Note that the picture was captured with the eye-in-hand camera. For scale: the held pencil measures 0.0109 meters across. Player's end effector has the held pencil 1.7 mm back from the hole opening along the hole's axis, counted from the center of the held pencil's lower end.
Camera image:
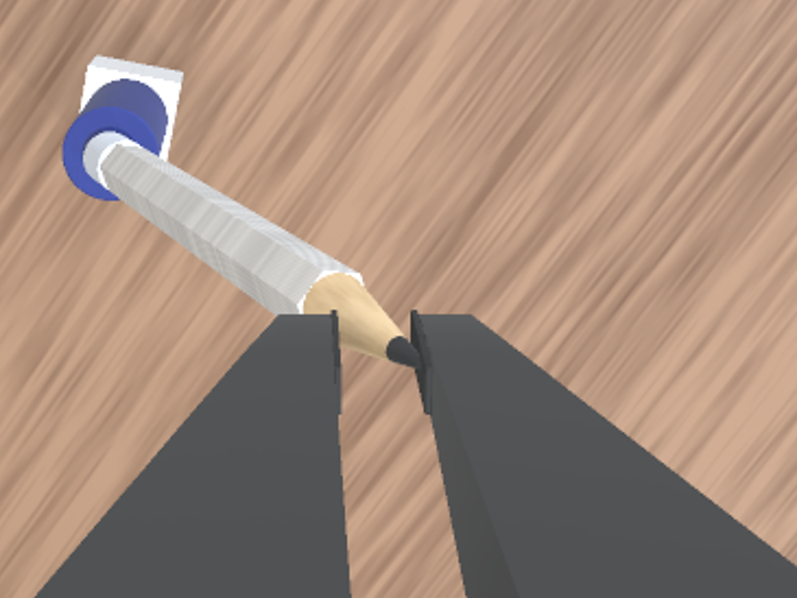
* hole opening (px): [110, 154]
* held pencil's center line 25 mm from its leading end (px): [142, 180]
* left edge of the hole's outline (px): [81, 154]
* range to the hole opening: 26.7 cm
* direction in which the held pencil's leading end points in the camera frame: [-0.41, -0.17, 0.89]
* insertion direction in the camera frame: [-0.06, -0.19, 0.98]
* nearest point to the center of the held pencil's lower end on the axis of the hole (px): [109, 156]
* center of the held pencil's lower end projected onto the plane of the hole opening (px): [108, 155]
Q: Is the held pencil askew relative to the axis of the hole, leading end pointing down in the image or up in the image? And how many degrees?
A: 0 deg
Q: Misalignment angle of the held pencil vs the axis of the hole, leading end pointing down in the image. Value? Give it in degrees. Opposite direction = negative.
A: 0
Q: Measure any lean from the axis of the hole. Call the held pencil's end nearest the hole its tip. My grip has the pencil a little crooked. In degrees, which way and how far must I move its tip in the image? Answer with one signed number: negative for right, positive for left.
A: -21°
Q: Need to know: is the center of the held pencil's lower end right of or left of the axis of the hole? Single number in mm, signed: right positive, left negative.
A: -0.4
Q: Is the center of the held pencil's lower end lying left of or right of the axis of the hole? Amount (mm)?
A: 0.4 mm left
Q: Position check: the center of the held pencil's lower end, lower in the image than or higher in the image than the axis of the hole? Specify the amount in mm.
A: 0.1 mm lower
